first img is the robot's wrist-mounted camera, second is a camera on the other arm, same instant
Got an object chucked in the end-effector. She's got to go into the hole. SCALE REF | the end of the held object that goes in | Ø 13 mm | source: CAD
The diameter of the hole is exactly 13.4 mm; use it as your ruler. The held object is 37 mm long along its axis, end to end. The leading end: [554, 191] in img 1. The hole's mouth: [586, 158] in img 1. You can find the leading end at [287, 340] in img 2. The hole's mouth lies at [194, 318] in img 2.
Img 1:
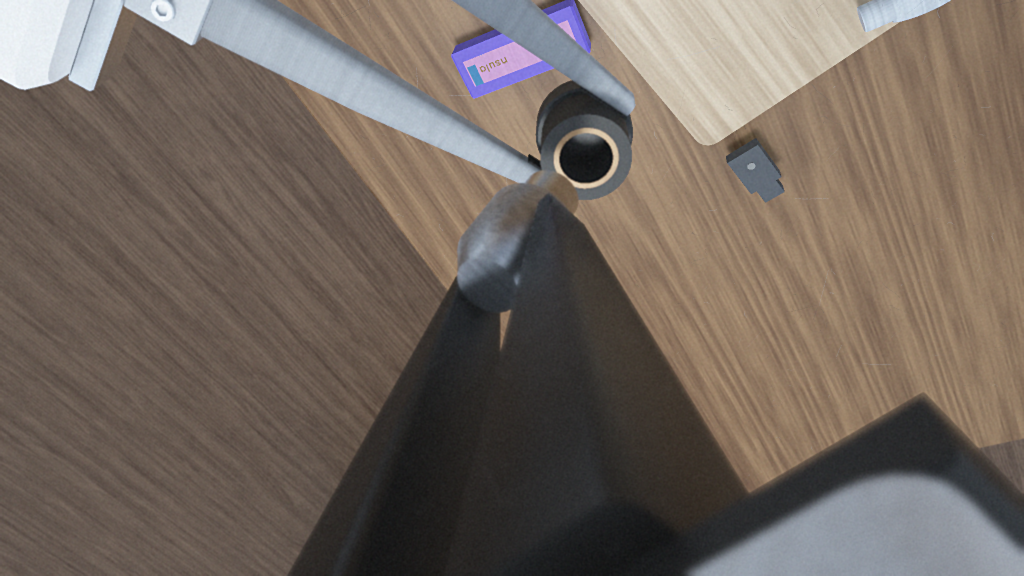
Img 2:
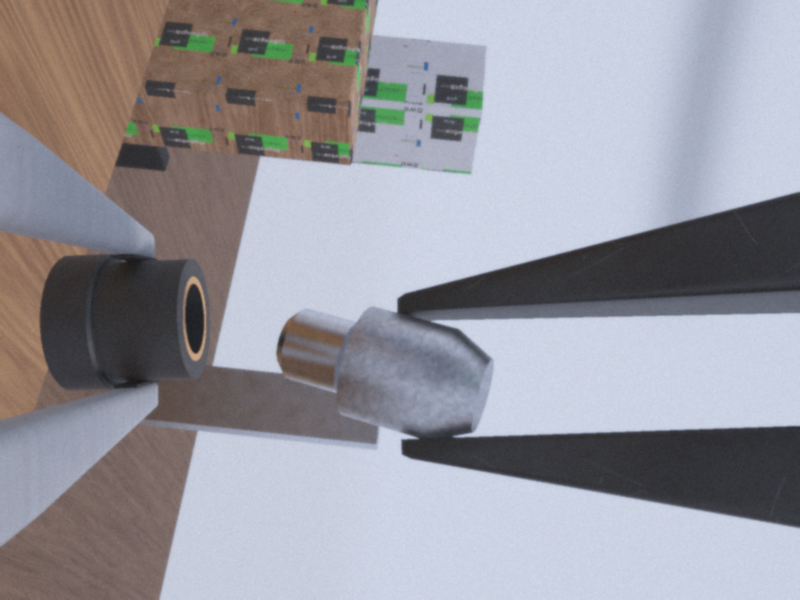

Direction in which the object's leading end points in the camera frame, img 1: [0.39, -0.59, 0.71]
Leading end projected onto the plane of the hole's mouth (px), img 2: [186, 344]
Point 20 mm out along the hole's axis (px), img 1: [588, 193]
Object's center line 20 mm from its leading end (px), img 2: [391, 369]
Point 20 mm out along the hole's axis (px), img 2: [300, 314]

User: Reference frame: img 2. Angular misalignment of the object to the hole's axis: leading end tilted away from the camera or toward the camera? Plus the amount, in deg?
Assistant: 13 deg away

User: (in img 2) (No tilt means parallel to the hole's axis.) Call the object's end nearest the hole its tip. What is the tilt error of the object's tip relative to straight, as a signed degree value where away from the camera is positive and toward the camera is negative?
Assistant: +13°
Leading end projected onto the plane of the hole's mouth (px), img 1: [554, 159]

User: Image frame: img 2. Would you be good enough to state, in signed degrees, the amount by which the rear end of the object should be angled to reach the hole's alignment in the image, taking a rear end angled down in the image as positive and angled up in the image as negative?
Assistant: -16°

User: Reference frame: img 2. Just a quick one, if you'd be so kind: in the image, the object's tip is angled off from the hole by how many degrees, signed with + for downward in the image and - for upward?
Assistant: -16°

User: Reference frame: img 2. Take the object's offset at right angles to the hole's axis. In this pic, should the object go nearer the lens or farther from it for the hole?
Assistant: Farther

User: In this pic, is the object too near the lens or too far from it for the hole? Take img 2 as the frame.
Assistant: Too near

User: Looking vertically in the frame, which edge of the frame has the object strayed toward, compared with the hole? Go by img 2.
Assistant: The bottom edge

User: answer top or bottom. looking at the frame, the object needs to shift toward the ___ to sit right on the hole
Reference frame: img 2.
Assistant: top

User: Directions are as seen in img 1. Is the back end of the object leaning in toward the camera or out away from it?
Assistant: away

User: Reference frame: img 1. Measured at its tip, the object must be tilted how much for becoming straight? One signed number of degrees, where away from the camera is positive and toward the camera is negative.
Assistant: +5°
